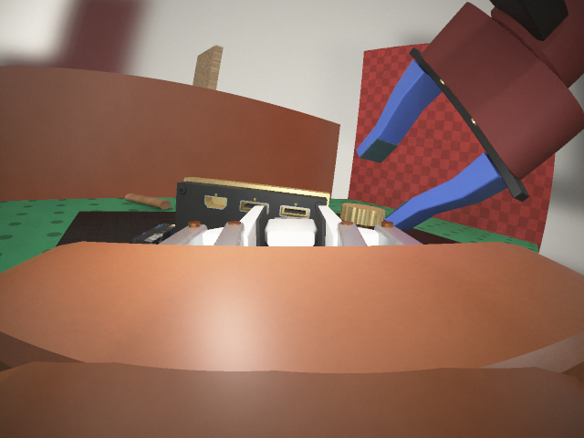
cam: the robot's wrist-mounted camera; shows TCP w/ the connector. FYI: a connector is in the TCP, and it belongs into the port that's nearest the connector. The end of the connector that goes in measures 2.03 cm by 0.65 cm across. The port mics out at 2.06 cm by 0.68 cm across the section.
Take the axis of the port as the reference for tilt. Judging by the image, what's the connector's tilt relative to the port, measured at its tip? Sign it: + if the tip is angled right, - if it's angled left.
-4°
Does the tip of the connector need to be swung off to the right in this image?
Yes.
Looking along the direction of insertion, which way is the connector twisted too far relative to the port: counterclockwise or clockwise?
counterclockwise
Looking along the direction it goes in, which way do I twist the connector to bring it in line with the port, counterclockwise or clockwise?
Twist it 7° clockwise.
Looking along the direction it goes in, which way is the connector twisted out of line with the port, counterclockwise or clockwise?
It's twisted 7° counterclockwise out of line.
